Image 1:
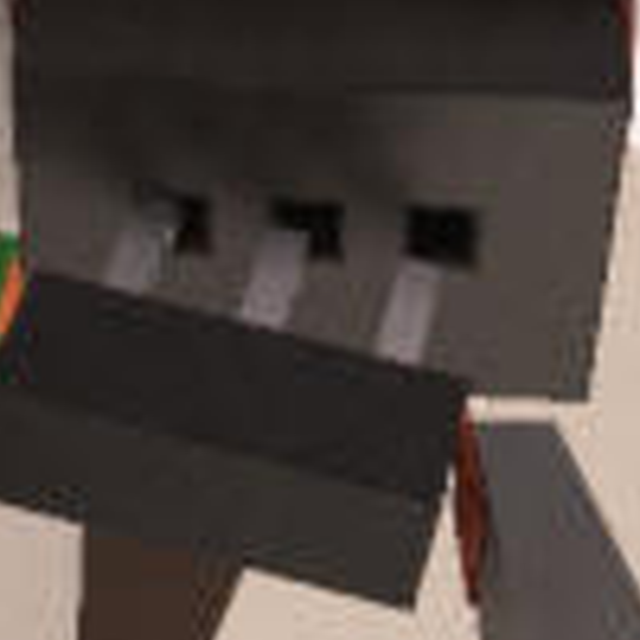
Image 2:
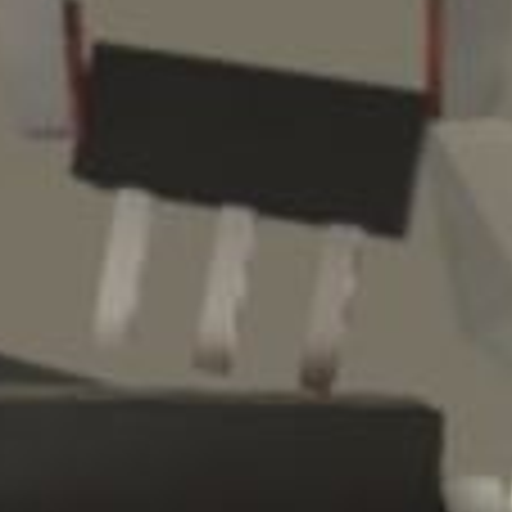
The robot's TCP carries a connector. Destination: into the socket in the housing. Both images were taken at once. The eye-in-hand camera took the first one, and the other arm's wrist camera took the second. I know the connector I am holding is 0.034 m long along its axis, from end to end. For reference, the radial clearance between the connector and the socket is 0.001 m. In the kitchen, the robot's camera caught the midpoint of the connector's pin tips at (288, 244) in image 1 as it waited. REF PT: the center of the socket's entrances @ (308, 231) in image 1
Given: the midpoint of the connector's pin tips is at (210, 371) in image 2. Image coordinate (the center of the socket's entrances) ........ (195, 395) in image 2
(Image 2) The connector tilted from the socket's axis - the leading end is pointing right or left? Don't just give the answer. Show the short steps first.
Leading end at (210, 371)
30 mm back along its center line: (259, 108)
If it were straight, that would be at (217, 104)
The difference has a component of 42.5 px right
At about 8.98 px/mm, that's 42.5 / 8.98 = 4.7 mm
Its tail end leans asin(4.7 / 30) = 9° that way, so its leading end points left
Answer: Left
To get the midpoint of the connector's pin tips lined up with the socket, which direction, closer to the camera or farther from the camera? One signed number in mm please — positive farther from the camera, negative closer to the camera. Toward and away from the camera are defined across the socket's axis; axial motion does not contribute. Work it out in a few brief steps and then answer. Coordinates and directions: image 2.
Image 2: leading end at (210, 371), socket at (195, 395)
Image 1: leading end at (288, 244), socket at (308, 231)
Let g be the gap along the axis, d the offset away from image 2's camera, and s the offset to the right in image 2
s ≈ 1.7 mm
In image 2 it looks 2.7 mm out along the axis: 1.0 g + 0.04 d = 2.7
In image 1 it looks 1.3 mm out along the axis: 0.6 g + 0.8 d + 0.05 s = 1.3
Solving: g = 2.7 mm, d = -0.5 mm
Answer: 0.5
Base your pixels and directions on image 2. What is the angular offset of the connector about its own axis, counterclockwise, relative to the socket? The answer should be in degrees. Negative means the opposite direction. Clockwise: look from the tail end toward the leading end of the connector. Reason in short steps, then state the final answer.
Across its leading end, its midline runs from (93, 349) to (330, 394)
Matched to the socket, that would run from (90, 349) to (331, 393)
So it's rolled about 7° clockwise
Answer: -7
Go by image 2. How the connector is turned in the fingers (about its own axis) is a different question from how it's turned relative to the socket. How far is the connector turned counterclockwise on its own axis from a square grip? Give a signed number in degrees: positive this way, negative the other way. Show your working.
Across its leading end, its midline runs from (93, 349) to (330, 394)
Square in the fingers, that would run from (91, 349) to (331, 393)
So it's rolled about 7° clockwise
Answer: -7
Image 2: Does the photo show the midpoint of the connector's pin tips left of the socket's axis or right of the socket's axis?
Right
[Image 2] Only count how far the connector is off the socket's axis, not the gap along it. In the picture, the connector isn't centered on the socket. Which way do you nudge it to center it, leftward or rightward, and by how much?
Leftward, 1.7 mm
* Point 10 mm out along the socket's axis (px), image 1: (303, 300)
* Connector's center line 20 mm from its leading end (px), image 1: (238, 389)
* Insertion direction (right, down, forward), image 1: [0.08, -0.65, 0.76]
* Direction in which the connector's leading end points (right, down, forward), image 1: [0.24, -0.64, 0.73]
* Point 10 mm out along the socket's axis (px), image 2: (197, 307)
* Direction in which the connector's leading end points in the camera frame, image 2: [-0.18, 0.98, 0.08]
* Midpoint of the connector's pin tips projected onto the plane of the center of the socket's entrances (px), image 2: (210, 396)
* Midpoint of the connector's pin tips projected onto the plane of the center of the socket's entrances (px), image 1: (289, 226)
